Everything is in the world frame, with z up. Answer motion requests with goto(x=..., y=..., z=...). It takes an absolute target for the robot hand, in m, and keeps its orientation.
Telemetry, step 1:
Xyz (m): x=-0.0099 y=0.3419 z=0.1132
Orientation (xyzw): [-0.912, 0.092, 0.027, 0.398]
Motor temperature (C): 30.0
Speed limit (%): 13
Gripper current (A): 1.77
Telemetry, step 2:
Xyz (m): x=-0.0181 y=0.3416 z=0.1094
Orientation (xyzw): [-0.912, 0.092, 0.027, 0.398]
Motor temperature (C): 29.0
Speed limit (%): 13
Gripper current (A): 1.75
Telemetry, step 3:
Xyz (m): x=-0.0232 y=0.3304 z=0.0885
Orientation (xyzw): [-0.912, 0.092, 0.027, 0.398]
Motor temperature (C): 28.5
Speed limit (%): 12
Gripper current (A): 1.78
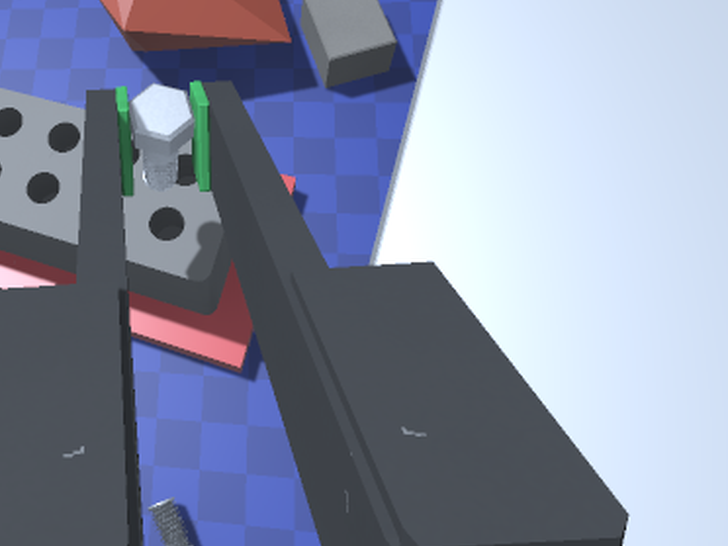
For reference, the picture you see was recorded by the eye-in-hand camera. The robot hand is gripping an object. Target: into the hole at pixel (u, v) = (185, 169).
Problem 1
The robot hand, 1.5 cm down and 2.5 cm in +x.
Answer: goto(x=0.0018, y=0.3304, z=0.0735)

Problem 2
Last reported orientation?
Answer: [-0.912, 0.092, 0.027, 0.398]

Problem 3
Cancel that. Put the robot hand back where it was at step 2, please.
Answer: goto(x=-0.0181, y=0.3416, z=0.1094)
